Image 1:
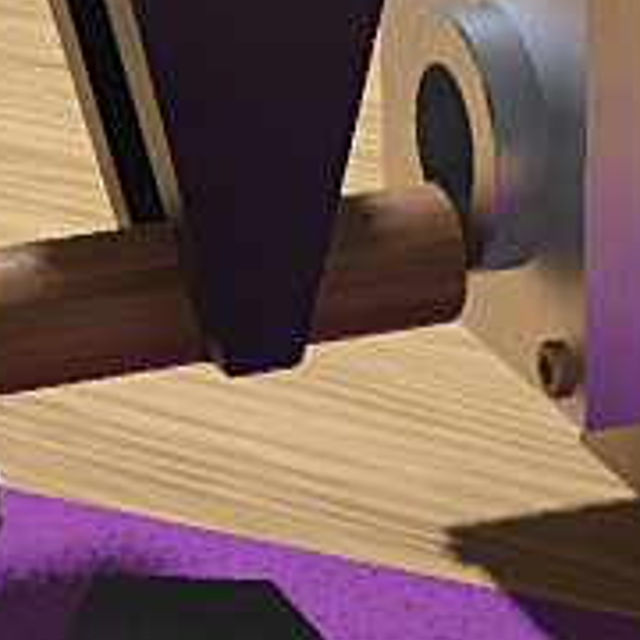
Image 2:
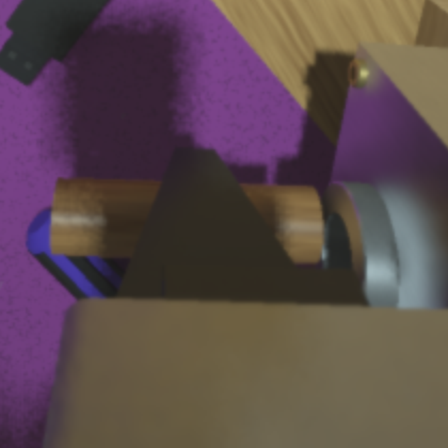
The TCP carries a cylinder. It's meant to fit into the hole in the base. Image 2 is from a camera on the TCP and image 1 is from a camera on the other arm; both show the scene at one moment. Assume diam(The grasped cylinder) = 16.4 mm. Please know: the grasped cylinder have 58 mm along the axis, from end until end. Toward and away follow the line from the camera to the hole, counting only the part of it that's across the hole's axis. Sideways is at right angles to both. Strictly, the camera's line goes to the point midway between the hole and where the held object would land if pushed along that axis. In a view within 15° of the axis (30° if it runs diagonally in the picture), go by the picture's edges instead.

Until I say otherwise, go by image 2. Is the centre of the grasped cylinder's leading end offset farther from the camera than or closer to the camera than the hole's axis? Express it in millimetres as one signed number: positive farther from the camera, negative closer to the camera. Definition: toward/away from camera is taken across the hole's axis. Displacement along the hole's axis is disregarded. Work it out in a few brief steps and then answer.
Image 2: tip at (312, 224), hole at (336, 259)
Image 1: tip at (438, 252), hole at (444, 141)
Let g be the gap along the axis, d the offset away from image 2's camera, and s the offset downward in image 2
s ≈ -6.7 mm
In image 2 it looks 4.8 mm out along the axis: 0.95 g + 0.32 d + 0.01 s = 4.8
In image 1 it looks 12.5 mm across the axis (down is positive): 0.94 d - 0.34 s = 12.5
Solving: g = 1.5 mm, d = 10.9 mm
So: 10.9
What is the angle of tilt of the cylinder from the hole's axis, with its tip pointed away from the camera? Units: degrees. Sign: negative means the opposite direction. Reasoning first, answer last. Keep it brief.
If it were straight, the cylinder would be seen about 73° from end-on
It's seen about 75° from end-on
Its back end leans 75 - 73 = 2° farther from the camera, so its tip points closer to the camera
So: -2
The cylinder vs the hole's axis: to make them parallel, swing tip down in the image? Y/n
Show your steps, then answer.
Tip at (312, 224)
50 mm back along its center line: (89, 216)
If it were straight, that would be at (90, 209)
The difference has a component of 7.3 px down in the image
At about 4.75 px/mm, that's 7.3 / 4.75 = 1.5 mm
Its back end leans asin(1.5 / 50) = 2° that way, so its tip points up in the image
So: Yes
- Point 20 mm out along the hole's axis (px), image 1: (276, 163)
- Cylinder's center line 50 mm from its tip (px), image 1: (18, 318)
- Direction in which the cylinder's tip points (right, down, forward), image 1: [0.97, -0.14, 0.21]
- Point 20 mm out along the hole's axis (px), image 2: (239, 252)
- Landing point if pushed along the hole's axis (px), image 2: (319, 224)
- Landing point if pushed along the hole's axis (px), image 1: (450, 251)
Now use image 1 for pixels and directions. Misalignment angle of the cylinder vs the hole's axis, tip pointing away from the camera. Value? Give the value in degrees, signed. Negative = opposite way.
2
